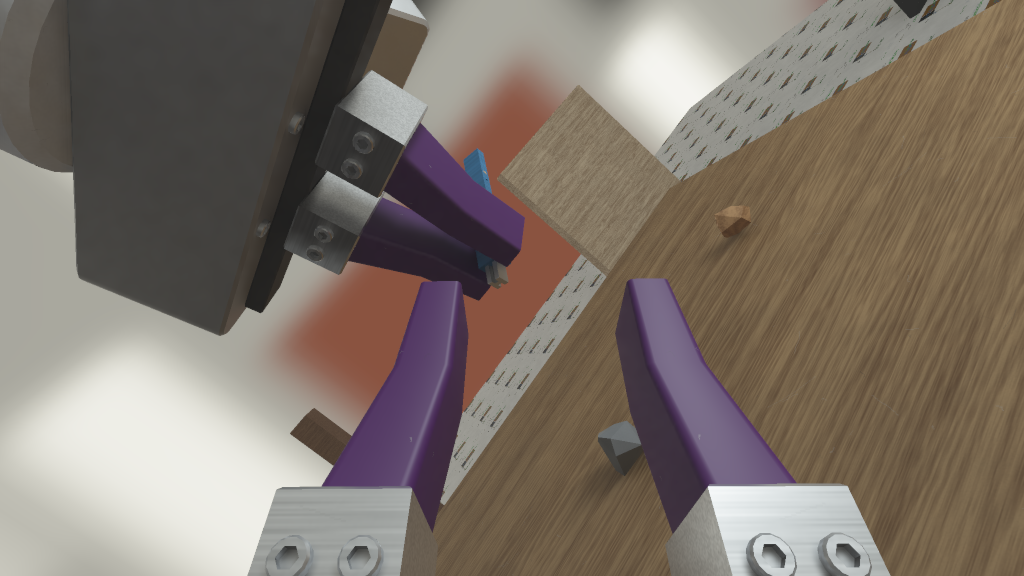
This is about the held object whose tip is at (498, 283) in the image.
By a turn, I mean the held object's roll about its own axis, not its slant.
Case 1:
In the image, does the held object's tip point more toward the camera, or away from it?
Toward
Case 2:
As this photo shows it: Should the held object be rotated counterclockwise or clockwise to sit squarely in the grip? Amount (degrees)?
17° counterclockwise
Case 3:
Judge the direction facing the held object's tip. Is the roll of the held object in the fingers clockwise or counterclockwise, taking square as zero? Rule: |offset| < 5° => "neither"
Clockwise
